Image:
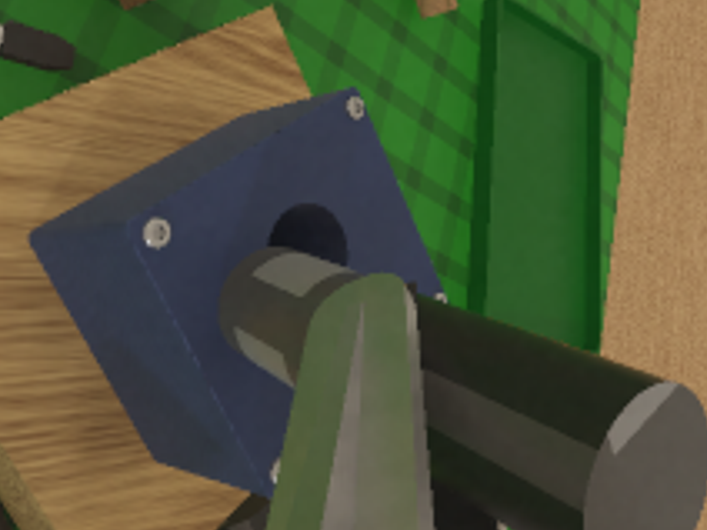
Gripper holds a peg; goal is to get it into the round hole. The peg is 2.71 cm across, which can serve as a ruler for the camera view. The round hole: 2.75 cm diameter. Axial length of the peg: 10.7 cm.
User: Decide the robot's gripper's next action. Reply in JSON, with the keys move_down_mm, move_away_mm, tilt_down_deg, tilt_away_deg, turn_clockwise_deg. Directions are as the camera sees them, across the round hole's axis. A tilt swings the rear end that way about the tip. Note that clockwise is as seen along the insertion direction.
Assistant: {"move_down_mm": -11.8, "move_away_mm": 16.1, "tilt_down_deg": -11, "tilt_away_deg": 9, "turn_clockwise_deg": 0}
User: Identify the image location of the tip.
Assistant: [271, 302]
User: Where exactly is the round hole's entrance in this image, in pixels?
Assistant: [309, 254]
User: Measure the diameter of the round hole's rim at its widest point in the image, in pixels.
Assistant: 105
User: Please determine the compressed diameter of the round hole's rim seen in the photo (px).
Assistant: 81
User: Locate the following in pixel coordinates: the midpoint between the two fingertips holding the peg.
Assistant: [402, 356]
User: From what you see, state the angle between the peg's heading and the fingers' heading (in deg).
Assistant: 40.1
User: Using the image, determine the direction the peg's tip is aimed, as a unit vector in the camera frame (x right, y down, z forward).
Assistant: [-0.61, -0.05, 0.79]
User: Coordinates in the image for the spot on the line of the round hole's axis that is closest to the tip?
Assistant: [323, 254]
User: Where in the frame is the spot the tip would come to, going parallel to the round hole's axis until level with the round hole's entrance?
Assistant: [257, 302]
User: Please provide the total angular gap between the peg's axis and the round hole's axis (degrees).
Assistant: 14.4
